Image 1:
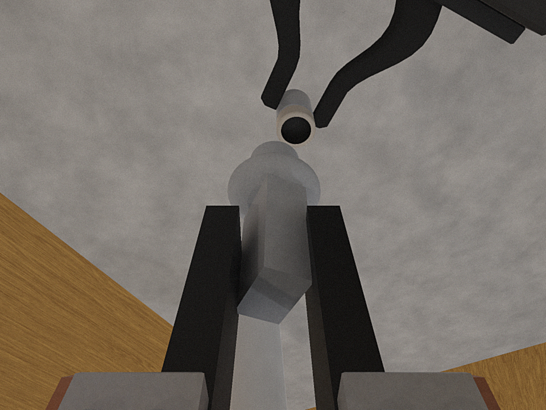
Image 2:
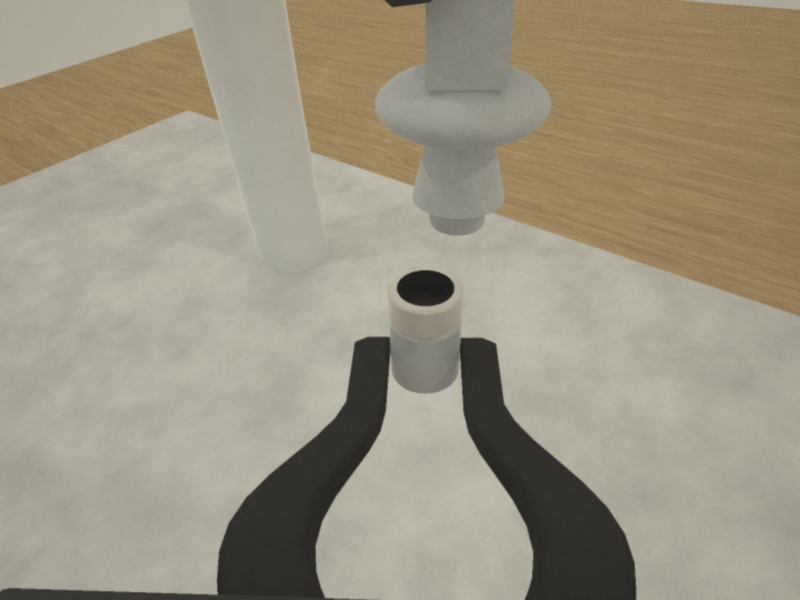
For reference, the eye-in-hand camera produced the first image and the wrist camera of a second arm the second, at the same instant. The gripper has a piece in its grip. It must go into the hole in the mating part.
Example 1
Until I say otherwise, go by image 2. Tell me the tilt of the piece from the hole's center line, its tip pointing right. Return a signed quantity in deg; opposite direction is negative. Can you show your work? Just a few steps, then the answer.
Tip at (456, 221)
30 mm back along its center line: (463, 55)
If it were straight, that would be at (464, 57)
The difference has a component of 1.0 px left
At about 6.42 px/mm, that's 1.0 / 6.42 = 0.2 mm
Its back end leans asin(0.2 / 30) = 0° that way
Answer: 0
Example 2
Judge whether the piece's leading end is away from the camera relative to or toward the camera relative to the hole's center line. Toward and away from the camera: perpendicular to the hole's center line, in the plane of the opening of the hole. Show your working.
Image 2: tip at (456, 221), hole at (425, 287)
Image 1: tip at (274, 153), hole at (296, 130)
Let g be the gap along the axis, d the offset away from image 2's camera, and s the offset to the right in image 2
s ≈ 5.6 mm
In image 2 it looks 12.5 mm out along the axis: 0.78 g + 0.63 d - 0.02 s = 12.5
In image 1 it looks -8.4 mm across the axis (right is positive): -0.55 d - 0.83 s = -8.4
Solving: g = 10.7 mm, d = 6.8 mm
Answer: away
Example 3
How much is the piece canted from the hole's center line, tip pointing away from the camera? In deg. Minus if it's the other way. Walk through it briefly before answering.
Tip at (456, 221)
30 mm back along its center line: (463, 55)
If it were straight, that would be at (464, 57)
The difference has a component of 2.5 px away from the camera
At about 2.03 px/mm, that's 2.5 / 2.03 = 1.2 mm
Its back end leans asin(1.2 / 30) = 2° that way, so its tip points toward the camera
Answer: -2
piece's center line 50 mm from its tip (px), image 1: (272, 260)
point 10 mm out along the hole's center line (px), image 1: (297, 143)
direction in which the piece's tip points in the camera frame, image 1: [0.01, -0.64, 0.77]
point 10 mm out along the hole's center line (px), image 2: (425, 244)
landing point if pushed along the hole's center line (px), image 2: (454, 267)
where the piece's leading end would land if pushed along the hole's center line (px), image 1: (274, 139)
